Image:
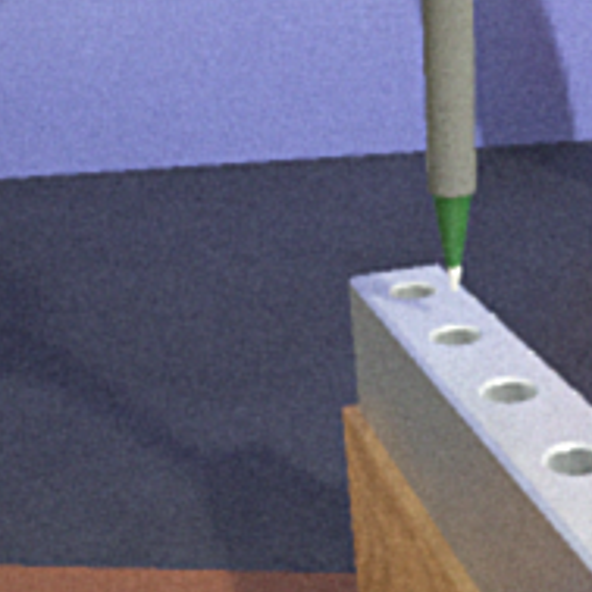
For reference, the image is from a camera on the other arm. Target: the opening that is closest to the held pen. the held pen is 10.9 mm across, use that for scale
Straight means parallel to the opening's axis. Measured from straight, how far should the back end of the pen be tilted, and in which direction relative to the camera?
4°, away from the camera
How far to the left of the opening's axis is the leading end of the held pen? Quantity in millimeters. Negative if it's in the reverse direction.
0.1
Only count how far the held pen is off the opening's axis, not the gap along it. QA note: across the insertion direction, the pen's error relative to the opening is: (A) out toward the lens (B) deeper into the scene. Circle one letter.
B
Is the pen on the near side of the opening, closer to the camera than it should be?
No
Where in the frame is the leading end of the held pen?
(453, 290)
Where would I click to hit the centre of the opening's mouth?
(456, 335)
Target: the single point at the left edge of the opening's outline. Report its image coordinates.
(431, 336)
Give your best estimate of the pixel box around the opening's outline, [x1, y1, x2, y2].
[431, 326, 480, 344]
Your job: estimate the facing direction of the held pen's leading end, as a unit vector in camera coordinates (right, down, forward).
[-0.02, 0.89, 0.45]
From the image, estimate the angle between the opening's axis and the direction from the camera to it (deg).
68°
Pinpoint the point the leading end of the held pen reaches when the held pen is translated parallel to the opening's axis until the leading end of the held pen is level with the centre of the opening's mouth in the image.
(455, 321)
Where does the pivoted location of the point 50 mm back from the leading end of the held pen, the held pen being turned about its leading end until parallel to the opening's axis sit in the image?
(444, 76)
